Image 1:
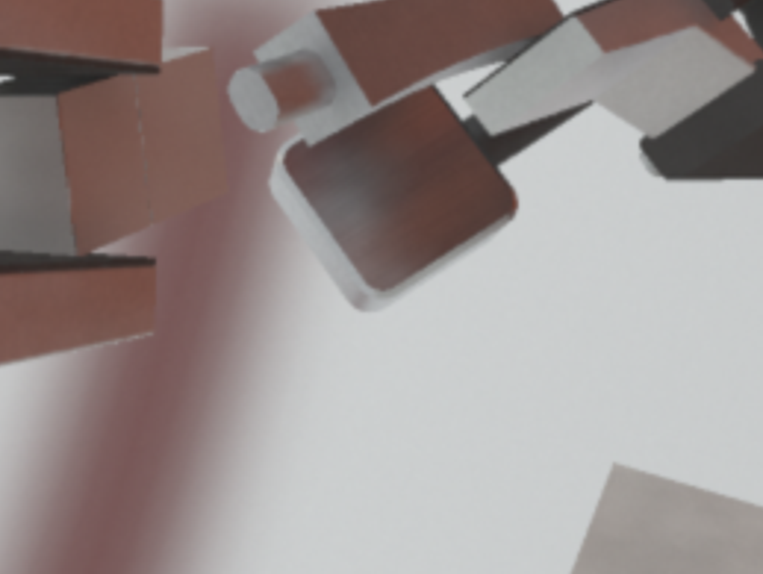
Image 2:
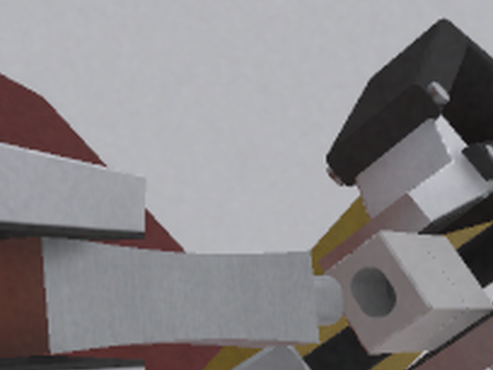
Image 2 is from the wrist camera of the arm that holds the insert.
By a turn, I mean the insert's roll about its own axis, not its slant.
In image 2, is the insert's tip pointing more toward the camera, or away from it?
Away
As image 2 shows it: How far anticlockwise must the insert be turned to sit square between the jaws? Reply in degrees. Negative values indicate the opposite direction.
-6
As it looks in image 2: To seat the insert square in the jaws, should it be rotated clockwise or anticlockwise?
Clockwise
